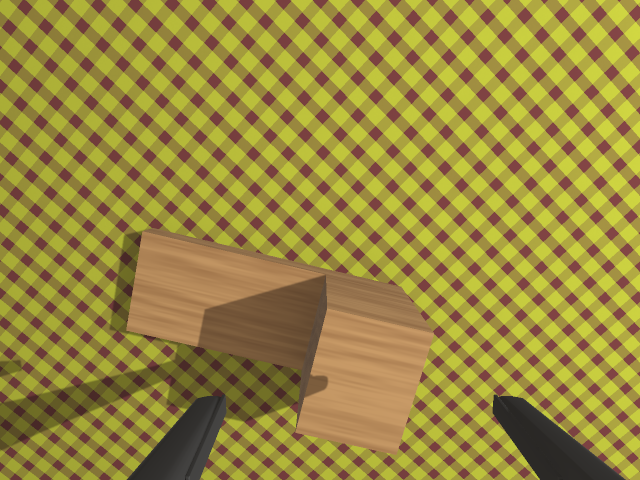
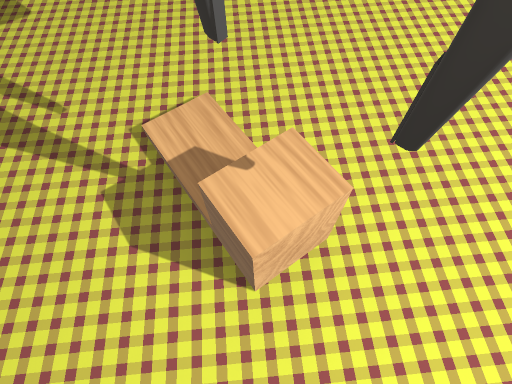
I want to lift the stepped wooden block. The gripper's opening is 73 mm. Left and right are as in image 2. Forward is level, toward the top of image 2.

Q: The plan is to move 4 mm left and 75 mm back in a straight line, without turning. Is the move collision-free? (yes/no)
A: yes
